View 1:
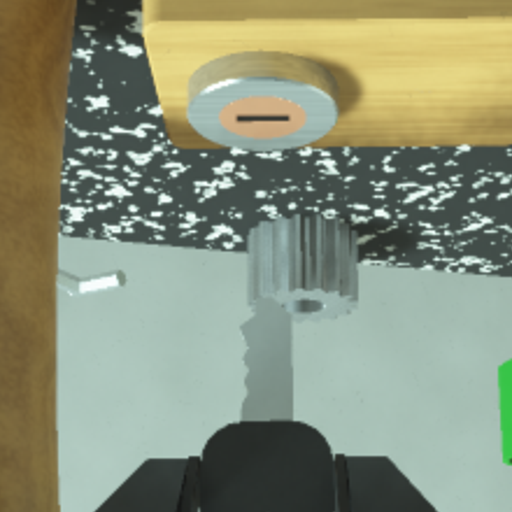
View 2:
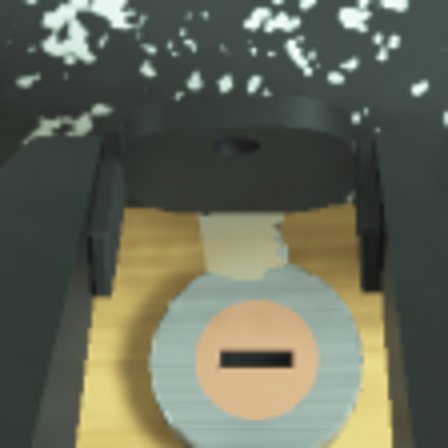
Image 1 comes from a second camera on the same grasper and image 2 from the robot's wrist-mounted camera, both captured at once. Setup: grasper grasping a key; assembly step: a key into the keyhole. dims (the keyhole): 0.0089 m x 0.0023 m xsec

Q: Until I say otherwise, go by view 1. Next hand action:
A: It's lined up and straight, so slide it straight in.

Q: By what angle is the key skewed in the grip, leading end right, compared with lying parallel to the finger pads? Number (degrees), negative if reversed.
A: -1
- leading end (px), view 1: (264, 299)
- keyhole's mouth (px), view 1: (262, 117)
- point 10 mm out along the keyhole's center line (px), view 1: (263, 173)
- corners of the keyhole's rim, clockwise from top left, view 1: (235, 114), (289, 114), (289, 120), (236, 121)
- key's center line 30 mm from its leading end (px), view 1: (267, 484)
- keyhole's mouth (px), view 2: (256, 359)
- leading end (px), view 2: (250, 270)
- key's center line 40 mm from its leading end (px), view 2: (234, 114)
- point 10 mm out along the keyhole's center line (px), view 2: (255, 334)
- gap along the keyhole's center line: 31.6 mm
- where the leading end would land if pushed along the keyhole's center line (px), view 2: (255, 358)
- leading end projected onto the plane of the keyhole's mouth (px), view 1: (263, 118)
